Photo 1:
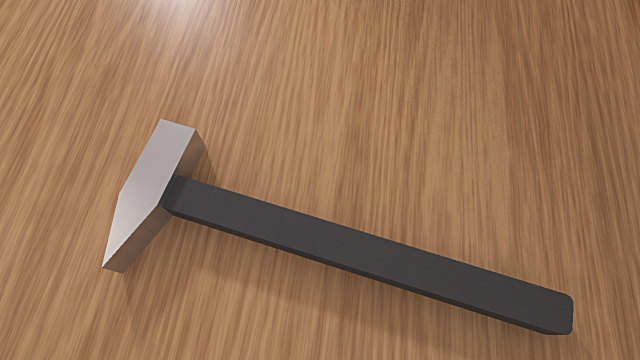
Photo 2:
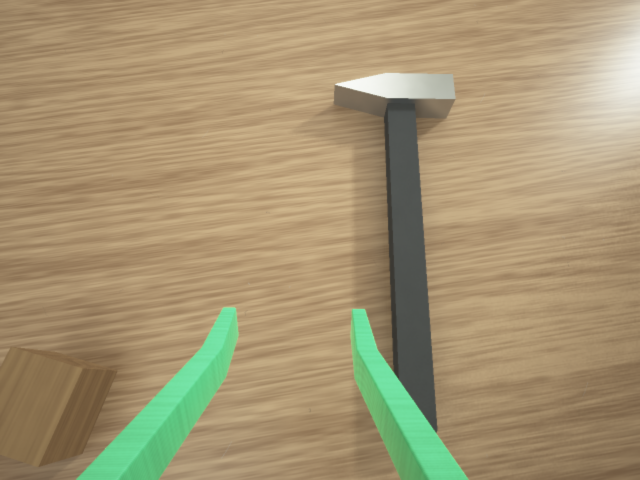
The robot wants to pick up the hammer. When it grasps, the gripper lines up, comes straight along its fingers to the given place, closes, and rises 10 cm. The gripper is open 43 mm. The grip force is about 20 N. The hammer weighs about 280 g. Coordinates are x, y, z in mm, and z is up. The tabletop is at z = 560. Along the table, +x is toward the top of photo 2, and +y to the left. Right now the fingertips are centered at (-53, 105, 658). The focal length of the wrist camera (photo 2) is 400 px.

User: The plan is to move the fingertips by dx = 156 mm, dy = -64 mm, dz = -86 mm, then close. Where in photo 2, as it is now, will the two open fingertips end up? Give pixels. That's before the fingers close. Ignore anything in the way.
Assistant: (366, 117) and (426, 118)

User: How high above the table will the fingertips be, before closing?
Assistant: 12 mm

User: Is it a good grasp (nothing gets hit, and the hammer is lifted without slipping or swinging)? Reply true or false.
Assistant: true

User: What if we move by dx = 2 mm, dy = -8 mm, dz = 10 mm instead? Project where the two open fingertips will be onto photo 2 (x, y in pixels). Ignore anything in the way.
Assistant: (254, 311) and (375, 312)

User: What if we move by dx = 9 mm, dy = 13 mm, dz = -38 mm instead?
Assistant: (226, 315) and (317, 316)
